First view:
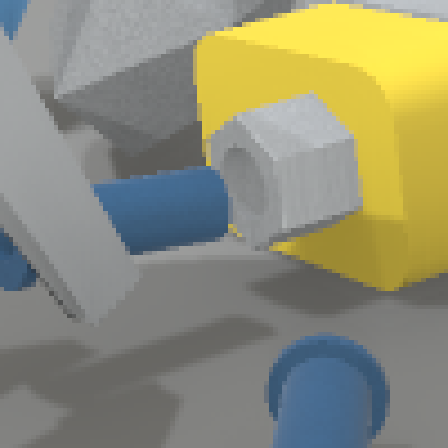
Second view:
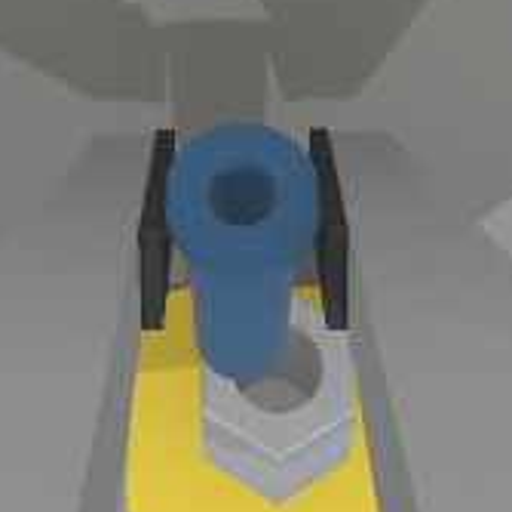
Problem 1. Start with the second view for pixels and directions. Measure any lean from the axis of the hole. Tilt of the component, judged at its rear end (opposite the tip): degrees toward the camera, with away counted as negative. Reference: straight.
6.4°

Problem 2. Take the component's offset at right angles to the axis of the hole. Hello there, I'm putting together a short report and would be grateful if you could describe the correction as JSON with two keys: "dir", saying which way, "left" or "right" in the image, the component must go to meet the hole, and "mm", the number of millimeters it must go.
{"dir": "right", "mm": 3.9}
